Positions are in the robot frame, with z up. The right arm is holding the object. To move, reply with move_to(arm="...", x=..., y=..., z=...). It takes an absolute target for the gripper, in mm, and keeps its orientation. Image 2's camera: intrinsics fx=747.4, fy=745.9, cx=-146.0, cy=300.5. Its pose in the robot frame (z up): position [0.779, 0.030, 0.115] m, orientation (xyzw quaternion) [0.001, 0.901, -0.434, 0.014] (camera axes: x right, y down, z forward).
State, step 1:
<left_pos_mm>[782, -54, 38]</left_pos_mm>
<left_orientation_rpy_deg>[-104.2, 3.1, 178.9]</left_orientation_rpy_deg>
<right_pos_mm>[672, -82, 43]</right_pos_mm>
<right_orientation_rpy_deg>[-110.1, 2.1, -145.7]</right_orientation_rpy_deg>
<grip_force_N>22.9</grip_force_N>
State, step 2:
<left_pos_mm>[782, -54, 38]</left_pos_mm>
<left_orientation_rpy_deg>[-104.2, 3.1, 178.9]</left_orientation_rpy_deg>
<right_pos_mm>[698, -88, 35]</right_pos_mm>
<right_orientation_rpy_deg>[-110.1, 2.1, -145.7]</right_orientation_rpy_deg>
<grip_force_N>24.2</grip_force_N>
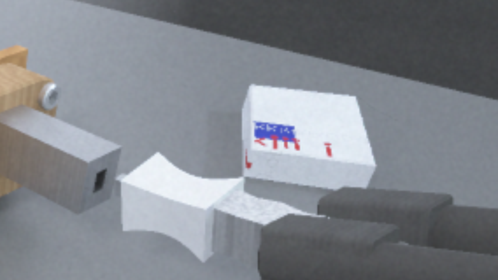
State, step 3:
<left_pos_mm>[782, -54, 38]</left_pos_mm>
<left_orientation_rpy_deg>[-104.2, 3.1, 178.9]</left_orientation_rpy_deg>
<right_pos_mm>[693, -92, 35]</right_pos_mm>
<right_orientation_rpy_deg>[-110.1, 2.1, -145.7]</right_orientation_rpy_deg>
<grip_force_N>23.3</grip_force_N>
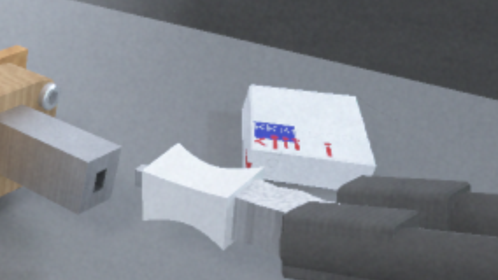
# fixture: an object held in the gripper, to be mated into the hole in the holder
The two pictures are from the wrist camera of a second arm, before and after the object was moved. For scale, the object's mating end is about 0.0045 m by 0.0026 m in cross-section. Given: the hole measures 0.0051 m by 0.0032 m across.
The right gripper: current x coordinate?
693 mm
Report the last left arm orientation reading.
[-104.2, 3.1, 178.9]
